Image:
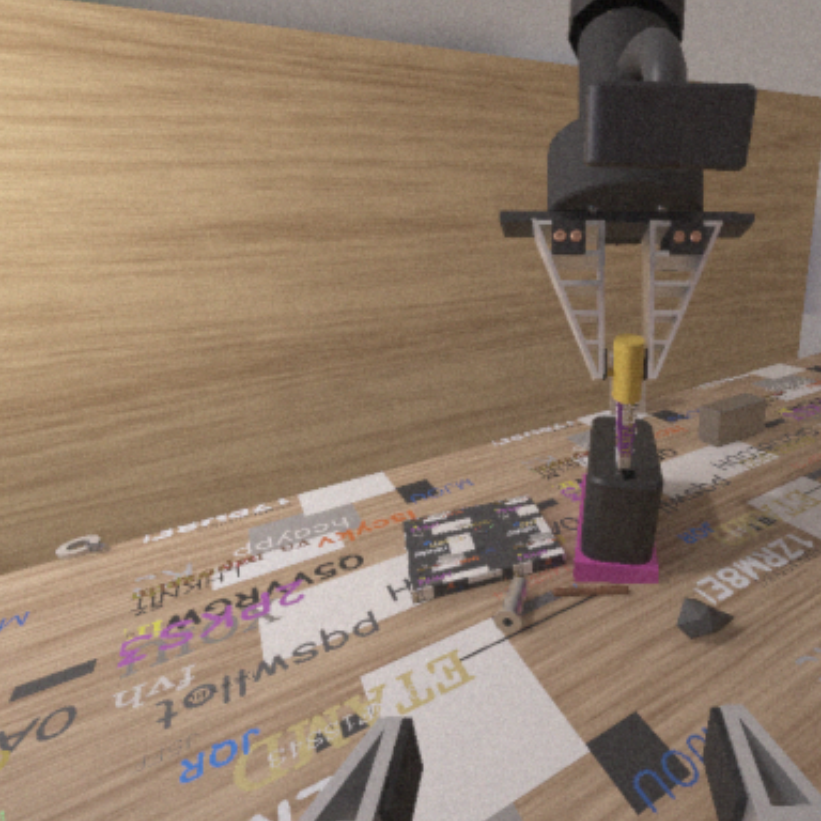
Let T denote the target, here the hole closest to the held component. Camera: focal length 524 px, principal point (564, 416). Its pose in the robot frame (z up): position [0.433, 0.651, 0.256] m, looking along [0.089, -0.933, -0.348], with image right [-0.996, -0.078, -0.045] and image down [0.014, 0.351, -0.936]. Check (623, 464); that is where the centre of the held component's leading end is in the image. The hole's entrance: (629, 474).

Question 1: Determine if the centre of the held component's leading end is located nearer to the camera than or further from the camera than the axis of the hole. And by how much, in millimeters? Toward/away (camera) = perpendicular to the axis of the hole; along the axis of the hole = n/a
Hard to tell from this view: probably between 8.0 mm nearer and 4.0 mm further. I'd look again from closer, or from another side.

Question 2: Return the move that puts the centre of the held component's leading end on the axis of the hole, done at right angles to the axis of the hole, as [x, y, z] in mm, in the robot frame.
[-4.3, -0.8, -0.5]

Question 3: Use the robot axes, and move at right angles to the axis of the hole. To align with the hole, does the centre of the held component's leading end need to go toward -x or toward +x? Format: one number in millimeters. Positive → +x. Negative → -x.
-4.3

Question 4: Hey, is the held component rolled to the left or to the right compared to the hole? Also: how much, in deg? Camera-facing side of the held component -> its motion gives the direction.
Hard to tell from this view: somewhere between 34° left and 8° right. A closer look or another angle would help.

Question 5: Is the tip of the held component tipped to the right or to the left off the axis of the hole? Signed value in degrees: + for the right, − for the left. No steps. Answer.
4

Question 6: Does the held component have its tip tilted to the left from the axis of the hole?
no

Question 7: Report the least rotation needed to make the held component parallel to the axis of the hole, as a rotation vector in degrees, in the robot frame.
[0, -4, 0]

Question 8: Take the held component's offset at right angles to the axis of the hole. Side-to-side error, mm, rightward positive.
-4.2 mm

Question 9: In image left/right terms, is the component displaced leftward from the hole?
Yes

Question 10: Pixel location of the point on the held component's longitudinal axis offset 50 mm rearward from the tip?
(627, 377)

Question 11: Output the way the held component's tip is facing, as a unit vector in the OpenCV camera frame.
[-0.01, 0.94, 0.35]

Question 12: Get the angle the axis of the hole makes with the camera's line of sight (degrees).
64°

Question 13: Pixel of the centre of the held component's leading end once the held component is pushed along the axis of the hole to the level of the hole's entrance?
(621, 474)

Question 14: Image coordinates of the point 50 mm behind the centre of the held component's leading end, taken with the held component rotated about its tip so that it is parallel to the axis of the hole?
(633, 377)

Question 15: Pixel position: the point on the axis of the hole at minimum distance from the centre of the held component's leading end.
(630, 464)
